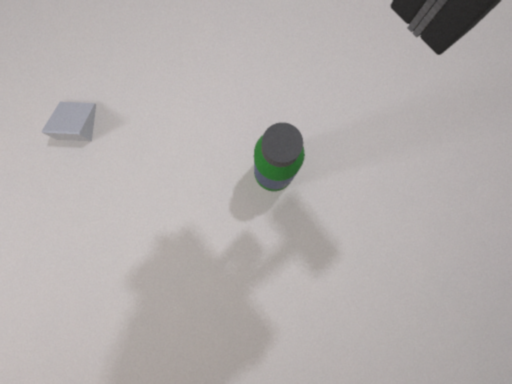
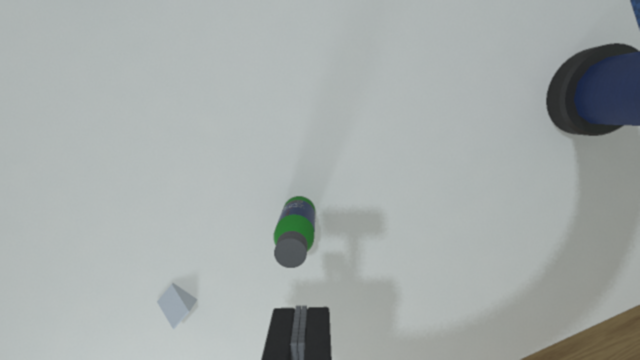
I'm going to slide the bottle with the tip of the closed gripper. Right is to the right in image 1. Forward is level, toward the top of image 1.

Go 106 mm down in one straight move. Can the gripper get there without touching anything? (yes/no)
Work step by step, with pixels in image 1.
Path of the gripper's tip: (429, 18) to (340, 129)
Height above the table: 213 mm to 107 mm
Nothing is in the way.
Answer: yes
